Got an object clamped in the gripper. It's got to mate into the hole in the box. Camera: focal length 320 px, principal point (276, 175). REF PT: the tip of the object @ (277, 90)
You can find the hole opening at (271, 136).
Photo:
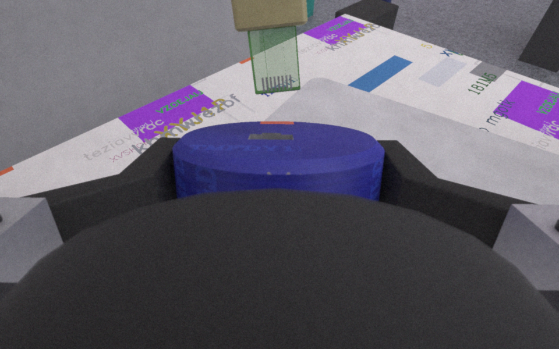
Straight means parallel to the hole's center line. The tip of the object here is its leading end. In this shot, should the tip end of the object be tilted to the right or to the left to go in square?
It should be tilted to the left.
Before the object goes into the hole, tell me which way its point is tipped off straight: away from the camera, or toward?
Away
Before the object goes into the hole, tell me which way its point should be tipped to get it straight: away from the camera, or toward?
Toward
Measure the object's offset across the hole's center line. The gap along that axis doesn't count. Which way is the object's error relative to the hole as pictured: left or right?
Right
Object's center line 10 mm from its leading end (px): (273, 50)
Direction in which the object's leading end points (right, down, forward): [0.10, 0.91, 0.40]
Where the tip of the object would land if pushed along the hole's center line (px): (277, 136)
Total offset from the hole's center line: 1.7 mm
